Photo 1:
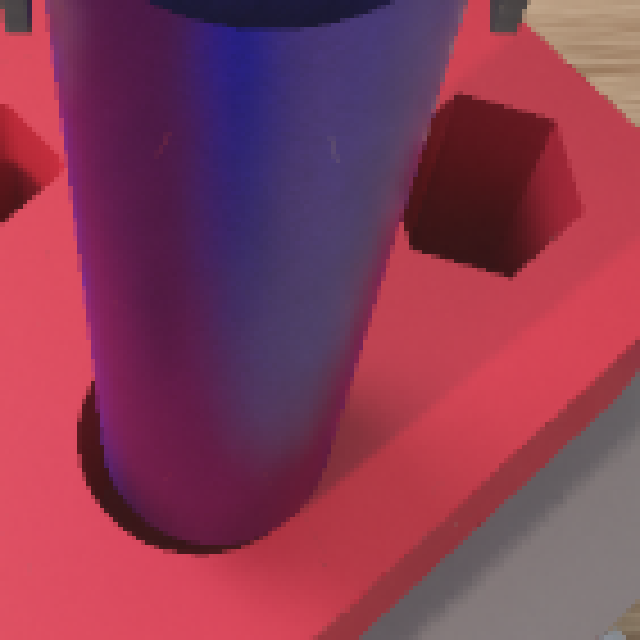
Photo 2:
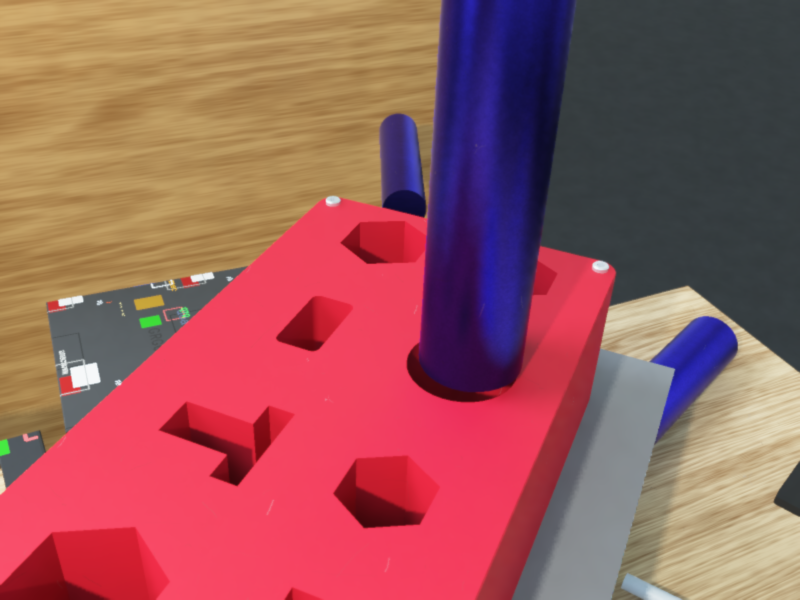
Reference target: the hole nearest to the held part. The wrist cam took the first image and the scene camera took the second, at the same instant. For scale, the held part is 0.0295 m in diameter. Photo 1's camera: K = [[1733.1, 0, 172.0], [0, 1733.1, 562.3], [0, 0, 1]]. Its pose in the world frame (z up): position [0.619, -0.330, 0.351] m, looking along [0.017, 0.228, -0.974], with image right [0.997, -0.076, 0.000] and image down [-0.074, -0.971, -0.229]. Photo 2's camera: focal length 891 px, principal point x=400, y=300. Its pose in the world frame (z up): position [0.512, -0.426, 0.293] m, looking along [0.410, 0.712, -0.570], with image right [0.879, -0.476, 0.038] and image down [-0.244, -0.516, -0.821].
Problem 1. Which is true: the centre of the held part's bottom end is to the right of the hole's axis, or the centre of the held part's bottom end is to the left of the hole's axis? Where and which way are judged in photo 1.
Right

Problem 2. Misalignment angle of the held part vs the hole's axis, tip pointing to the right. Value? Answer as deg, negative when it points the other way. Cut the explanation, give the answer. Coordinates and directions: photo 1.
0
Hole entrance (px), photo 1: x=198, y=436
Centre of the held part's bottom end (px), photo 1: x=216, y=434
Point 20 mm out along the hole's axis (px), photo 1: x=201, y=386
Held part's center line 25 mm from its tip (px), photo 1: x=221, y=369
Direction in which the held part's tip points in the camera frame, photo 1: [0.00, 0.23, 0.97]
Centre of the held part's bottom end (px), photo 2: x=470, y=358
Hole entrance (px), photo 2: x=462, y=365
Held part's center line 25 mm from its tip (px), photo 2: x=478, y=285
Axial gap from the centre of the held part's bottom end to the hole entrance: 2.2 mm
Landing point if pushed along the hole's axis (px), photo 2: x=469, y=364
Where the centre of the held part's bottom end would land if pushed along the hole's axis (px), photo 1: x=216, y=439

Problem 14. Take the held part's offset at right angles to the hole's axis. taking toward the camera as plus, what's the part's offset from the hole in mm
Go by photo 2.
-0.8 mm

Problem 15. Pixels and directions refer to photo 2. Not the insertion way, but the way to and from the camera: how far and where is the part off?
0.8 mm too far from the camera
